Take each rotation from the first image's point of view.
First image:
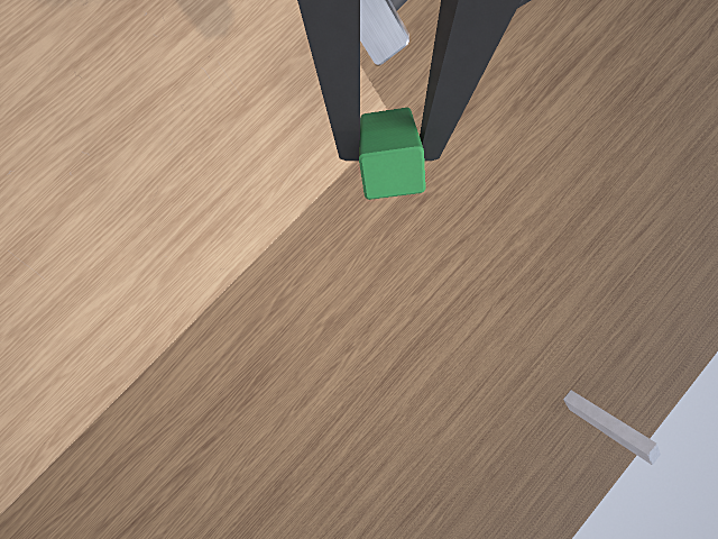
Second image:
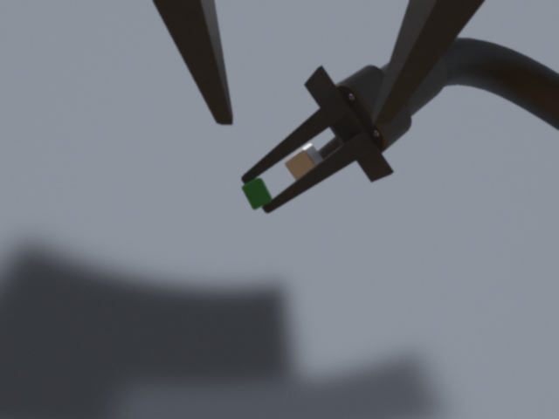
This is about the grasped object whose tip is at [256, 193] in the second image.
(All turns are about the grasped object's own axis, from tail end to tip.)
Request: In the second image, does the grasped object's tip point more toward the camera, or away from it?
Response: Toward
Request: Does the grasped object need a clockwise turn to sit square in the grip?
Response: Yes
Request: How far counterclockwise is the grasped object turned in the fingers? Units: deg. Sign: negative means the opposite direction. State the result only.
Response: +8
